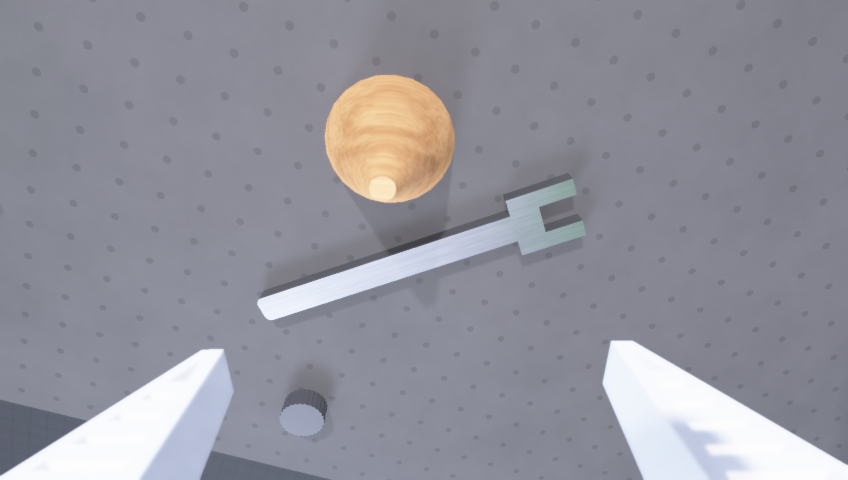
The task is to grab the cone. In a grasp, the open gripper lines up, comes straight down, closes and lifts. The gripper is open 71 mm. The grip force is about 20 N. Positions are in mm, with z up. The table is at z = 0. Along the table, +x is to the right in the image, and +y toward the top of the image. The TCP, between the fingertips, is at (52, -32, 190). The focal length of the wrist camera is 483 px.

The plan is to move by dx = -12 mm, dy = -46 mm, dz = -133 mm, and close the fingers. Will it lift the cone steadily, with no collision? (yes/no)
no

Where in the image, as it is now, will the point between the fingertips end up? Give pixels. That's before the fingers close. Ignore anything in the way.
(390, 253)
